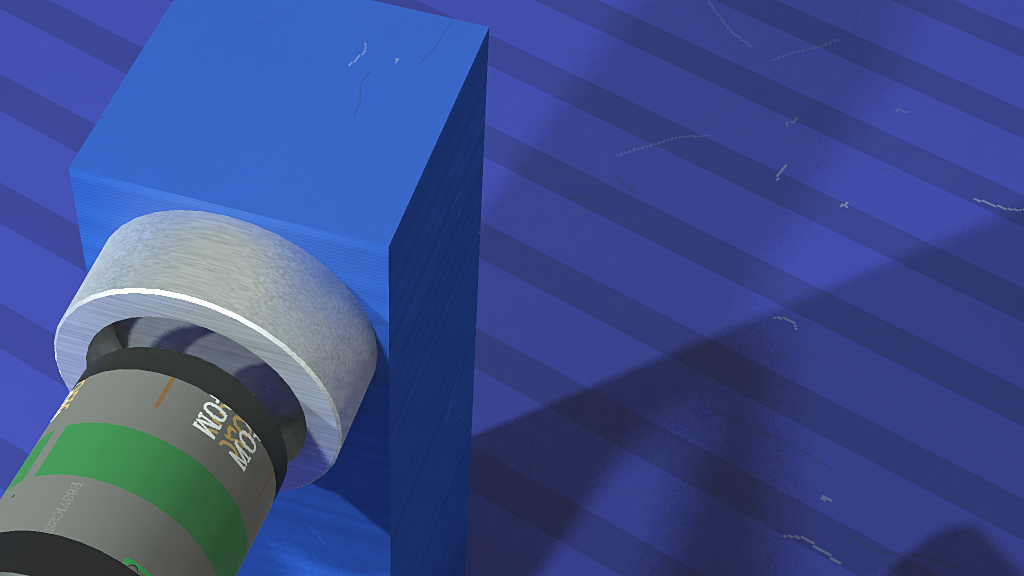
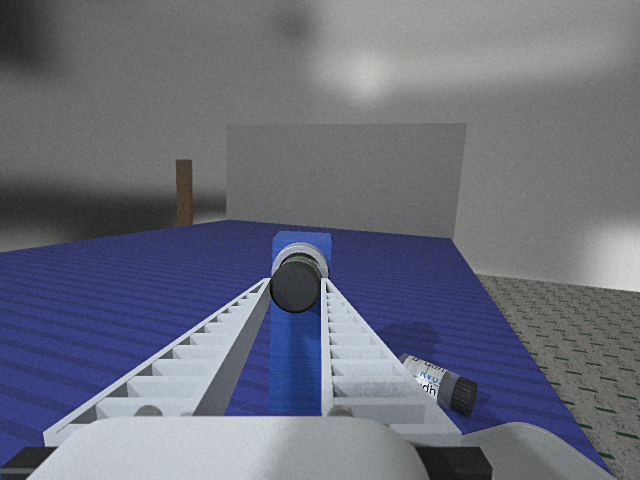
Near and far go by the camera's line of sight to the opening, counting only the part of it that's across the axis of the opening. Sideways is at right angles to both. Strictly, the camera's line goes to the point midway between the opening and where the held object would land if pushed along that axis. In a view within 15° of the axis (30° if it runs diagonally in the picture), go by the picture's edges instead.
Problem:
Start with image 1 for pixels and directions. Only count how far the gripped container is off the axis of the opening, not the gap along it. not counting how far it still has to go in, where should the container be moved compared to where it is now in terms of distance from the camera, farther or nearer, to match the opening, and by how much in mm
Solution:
nearer, 1.0 mm
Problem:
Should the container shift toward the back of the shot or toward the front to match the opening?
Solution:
Toward the front
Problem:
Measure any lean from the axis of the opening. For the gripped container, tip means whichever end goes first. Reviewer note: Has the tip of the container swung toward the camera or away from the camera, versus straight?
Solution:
The tip has swung 6° away from the camera.
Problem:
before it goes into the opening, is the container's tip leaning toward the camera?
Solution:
no
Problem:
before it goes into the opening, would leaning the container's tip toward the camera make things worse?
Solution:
no
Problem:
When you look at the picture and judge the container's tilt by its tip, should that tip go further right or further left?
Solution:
The tip should go further left.
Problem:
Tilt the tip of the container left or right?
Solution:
Left
